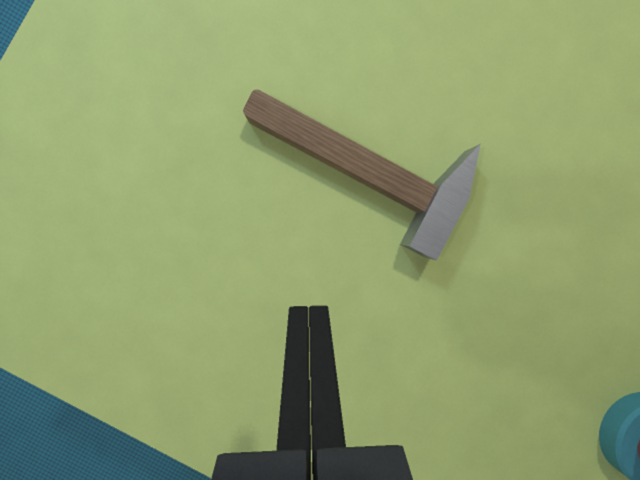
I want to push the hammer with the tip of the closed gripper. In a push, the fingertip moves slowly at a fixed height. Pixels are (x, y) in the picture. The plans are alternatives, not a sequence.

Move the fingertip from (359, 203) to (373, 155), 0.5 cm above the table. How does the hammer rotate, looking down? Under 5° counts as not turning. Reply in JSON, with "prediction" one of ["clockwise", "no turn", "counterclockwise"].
{"prediction": "clockwise"}

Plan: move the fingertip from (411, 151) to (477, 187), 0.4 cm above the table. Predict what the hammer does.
It slides, and turns clockwise by about 40° (seen from above).

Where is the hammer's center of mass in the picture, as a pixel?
(429, 204)

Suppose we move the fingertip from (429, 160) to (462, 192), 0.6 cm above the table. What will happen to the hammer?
It slides, and turns clockwise by about 40° (seen from above).

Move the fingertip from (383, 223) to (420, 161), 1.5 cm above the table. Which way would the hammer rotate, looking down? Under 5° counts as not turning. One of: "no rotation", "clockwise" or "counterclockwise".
clockwise

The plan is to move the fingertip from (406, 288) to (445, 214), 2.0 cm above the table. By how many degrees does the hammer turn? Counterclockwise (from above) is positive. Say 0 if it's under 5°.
22

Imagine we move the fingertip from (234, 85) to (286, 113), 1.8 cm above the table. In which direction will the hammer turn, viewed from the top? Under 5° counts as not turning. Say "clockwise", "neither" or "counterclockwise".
neither

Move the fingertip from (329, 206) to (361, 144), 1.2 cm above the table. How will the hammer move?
It slides, and turns clockwise by about 25° (seen from above).

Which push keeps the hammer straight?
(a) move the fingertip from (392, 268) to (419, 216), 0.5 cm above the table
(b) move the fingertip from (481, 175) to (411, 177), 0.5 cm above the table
(a)
